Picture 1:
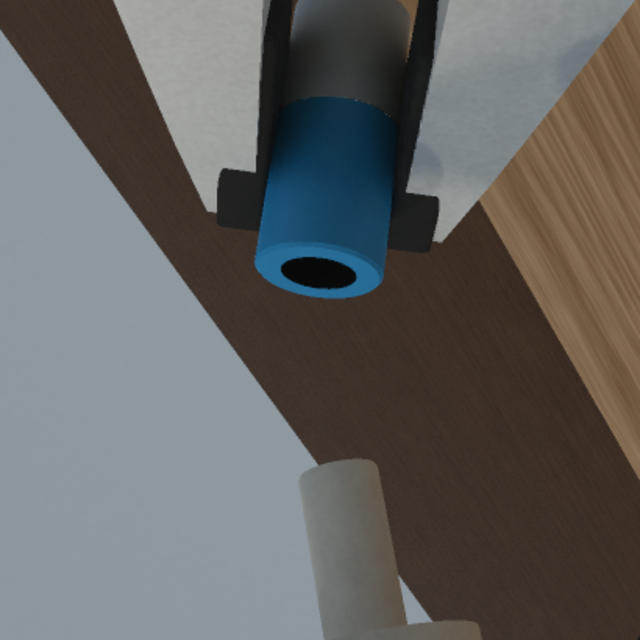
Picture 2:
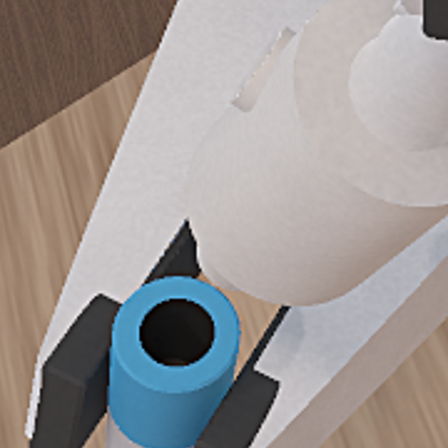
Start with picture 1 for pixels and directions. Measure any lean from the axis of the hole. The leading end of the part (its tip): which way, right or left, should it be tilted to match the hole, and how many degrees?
Right, 16°

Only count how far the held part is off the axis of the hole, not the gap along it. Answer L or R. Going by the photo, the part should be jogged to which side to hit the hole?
L

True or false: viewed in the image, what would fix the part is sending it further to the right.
False

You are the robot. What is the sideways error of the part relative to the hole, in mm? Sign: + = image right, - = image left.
+5 mm

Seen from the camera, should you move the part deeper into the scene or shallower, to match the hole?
Deeper

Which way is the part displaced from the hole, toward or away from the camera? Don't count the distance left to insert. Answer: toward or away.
toward

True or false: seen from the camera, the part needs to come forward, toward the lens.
False
